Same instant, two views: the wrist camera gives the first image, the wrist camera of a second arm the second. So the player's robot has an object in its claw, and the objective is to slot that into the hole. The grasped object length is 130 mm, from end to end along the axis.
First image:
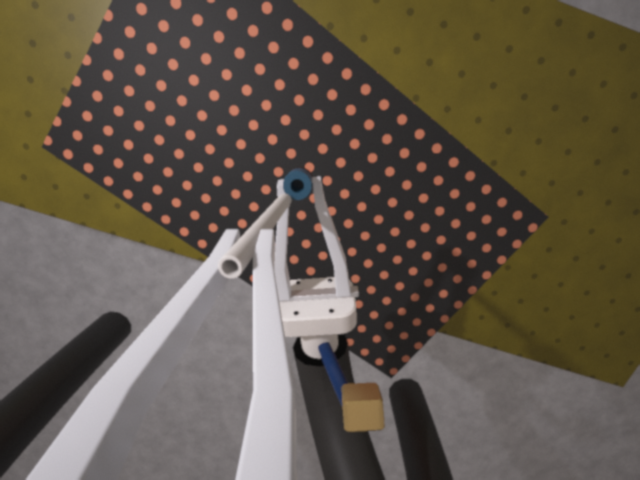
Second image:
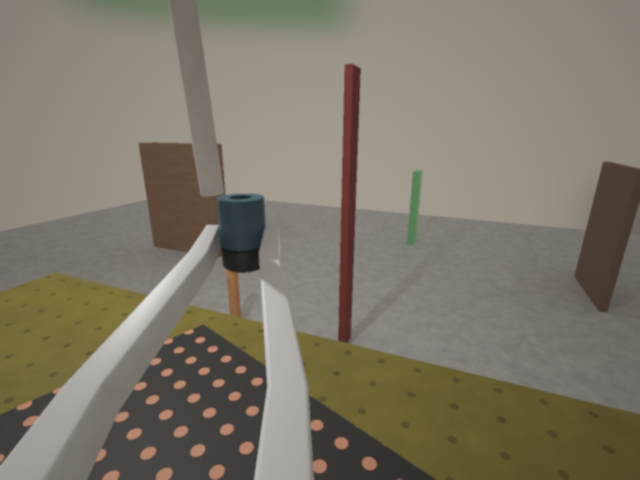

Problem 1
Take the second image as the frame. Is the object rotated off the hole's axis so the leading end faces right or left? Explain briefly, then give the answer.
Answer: Leading end at (212,194)
50 mm back along its center line: (193,69)
If it were straight, that would be at (200,69)
The difference has a component of 7.5 px left
At about 2.66 px/mm, that's 7.5 / 2.66 = 2.8 mm
Its rear end leans asin(2.8 / 50) = 3° that way, so its leading end points right
=> right
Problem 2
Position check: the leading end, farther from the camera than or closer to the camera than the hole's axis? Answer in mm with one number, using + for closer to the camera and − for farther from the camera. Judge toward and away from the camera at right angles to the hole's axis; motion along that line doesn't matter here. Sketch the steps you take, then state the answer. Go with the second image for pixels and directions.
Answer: Leading end at (212,194), hole at (240,197)
Gap along the axis ≈ 3.2 mm
Pushed straight in, it lands at (213,201)
Its miss has a component of 2.6 px closer to the camera
Scale that way ≈ 0.41 px/mm
Offset = 2.6 / 0.41 = 6.3 mm
=> 6.3
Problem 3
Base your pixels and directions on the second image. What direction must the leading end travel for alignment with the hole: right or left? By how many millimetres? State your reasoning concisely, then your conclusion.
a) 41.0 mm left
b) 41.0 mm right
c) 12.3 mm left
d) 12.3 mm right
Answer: Leading end at (212,194), hole at (240,197)
Gap along the axis ≈ 3.2 mm
Pushed straight in, it lands at (213,201)
Its miss has a component of 27.7 px left
Scale that way ≈ 2.25 px/mm
Offset = 27.7 / 2.25 = 12.3 mm
=> d
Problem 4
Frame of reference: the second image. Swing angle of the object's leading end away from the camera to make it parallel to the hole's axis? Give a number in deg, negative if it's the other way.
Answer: 0
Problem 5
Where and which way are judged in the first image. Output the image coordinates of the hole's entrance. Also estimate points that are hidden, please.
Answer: (297,185)
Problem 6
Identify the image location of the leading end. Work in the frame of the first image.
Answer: (284,200)
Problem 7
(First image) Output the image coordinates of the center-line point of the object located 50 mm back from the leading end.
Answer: (271,216)
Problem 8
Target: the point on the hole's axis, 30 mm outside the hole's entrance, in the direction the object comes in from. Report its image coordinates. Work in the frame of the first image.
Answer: (293,192)
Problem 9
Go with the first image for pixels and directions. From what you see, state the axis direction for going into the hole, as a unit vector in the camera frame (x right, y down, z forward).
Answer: [0.02, -0.29, 0.96]
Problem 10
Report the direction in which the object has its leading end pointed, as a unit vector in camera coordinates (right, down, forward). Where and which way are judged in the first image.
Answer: [0.07, -0.32, 0.95]
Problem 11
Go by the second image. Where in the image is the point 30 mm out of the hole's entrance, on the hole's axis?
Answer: (235,130)
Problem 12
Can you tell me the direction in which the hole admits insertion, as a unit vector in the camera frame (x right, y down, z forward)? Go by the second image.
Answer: [0.00, 0.95, 0.31]
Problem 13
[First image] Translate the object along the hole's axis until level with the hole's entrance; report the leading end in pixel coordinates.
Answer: (285,199)
